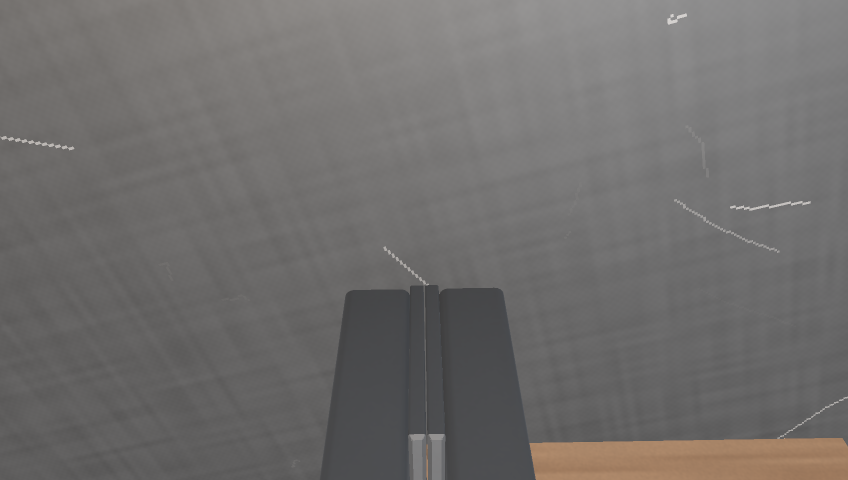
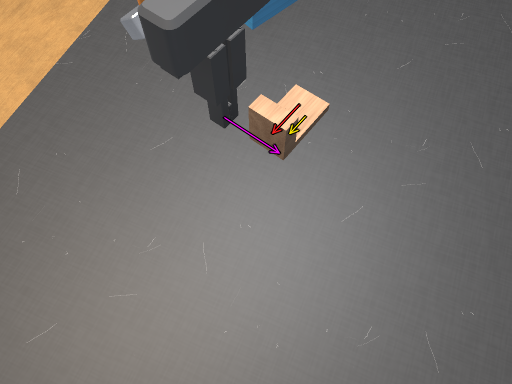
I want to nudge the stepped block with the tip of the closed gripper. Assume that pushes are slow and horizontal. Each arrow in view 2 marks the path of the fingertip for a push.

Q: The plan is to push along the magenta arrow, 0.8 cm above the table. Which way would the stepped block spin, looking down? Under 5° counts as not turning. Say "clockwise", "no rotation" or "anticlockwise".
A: anticlockwise
